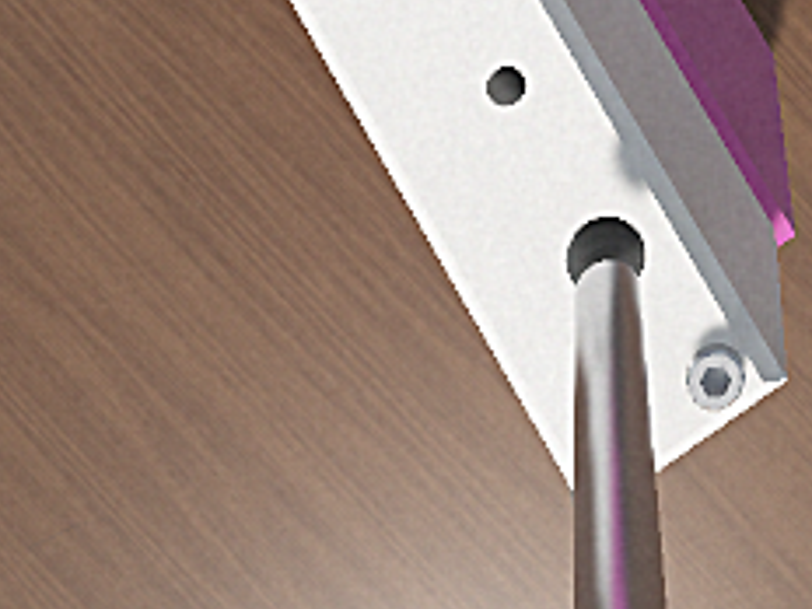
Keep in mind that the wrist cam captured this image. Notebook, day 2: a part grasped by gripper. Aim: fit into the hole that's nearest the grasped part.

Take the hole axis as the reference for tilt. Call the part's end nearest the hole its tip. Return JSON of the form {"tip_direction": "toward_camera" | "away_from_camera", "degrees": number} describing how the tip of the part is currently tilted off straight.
{"tip_direction": "toward_camera", "degrees": 8.4}

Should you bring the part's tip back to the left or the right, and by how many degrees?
The right, 9.2°

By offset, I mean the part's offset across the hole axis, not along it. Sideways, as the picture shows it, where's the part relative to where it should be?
Too far right
